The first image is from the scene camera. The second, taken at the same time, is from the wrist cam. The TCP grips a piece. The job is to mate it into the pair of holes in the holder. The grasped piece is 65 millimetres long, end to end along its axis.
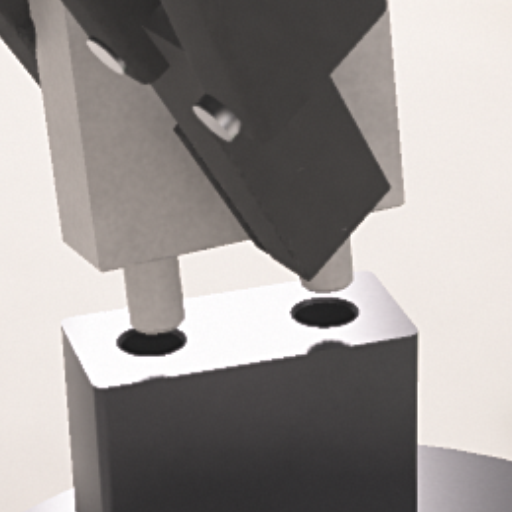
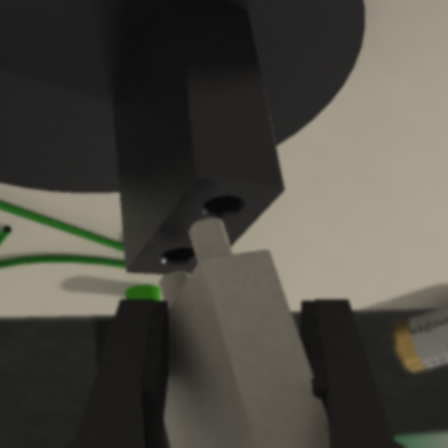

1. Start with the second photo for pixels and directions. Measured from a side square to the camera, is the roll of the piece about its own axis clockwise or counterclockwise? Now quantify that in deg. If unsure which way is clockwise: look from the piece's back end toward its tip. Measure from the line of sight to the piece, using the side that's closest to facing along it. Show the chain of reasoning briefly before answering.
Across its tip, its midline runs from (173, 253) to (203, 249)
Square to the camera, that would run from (172, 256) to (203, 246)
So it's rolled about 23° clockwise
Answer: clockwise, 23°

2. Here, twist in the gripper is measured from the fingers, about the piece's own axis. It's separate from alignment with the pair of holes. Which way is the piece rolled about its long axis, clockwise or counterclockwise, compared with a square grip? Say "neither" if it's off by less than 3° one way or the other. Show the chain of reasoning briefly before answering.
Across its tip, its midline runs from (173, 253) to (203, 249)
Square in the fingers, that would run from (172, 255) to (204, 247)
So it's rolled about 20° clockwise
Answer: clockwise

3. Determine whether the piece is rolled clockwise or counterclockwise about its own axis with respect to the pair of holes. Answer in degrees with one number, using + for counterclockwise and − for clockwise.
6

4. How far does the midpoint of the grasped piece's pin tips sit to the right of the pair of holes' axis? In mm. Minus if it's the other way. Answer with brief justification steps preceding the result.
Tip at (188, 251), pair of holes at (200, 232)
Gap along the axis ≈ 4.2 mm
Pushed straight in, it lands at (185, 231)
Its miss has a component of 14.2 px left
Scale that way ≈ 5.3 px/mm
Offset = 14.2 / 5.3 = 2.7 mm
Answer: -2.7

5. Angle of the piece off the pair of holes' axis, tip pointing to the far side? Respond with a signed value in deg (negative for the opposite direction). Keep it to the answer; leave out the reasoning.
-2

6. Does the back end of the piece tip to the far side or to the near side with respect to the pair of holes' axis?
far side

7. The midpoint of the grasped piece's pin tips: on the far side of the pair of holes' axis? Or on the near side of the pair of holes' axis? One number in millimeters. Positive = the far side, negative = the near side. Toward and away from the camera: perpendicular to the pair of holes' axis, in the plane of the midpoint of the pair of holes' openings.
-1.5

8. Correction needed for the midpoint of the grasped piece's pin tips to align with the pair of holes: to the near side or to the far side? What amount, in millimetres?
far side, 1.5 mm

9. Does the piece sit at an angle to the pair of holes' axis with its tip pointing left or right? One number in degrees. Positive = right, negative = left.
-8

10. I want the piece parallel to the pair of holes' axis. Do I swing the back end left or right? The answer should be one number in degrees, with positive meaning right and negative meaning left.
-8
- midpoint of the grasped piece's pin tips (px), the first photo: (244, 305)
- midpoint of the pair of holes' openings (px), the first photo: (239, 326)
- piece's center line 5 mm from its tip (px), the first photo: (239, 263)
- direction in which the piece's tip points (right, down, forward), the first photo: [0.08, 0.92, 0.39]
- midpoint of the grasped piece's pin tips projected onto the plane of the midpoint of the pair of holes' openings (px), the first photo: (245, 338)

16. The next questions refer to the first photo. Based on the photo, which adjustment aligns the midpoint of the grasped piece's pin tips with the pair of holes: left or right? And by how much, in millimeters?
left, 0.7 mm

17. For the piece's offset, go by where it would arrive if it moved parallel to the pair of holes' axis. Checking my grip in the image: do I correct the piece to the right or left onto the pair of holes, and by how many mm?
Left, 0.7 mm
